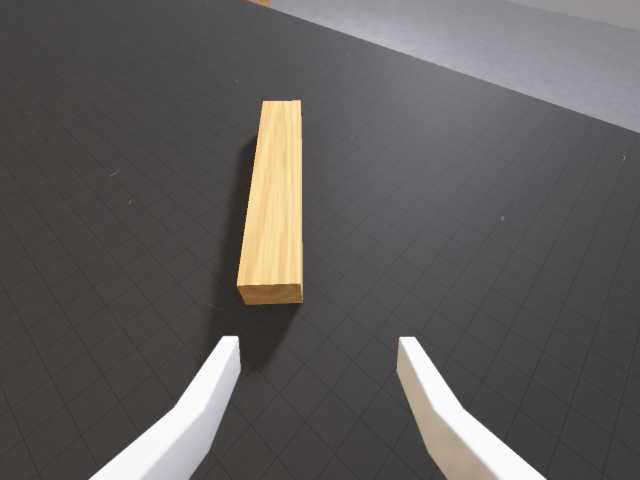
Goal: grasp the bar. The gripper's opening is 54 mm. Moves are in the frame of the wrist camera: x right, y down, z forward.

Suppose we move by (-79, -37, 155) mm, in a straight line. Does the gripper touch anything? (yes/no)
yes

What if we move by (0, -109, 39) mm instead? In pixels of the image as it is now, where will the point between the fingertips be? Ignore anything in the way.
(319, 93)

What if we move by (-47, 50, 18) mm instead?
(203, 460)

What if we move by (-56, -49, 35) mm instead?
(196, 217)

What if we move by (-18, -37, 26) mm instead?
(278, 245)

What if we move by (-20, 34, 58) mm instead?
(282, 375)

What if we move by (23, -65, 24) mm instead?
(372, 178)

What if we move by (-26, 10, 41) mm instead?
(265, 342)

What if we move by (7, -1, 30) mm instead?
(333, 326)
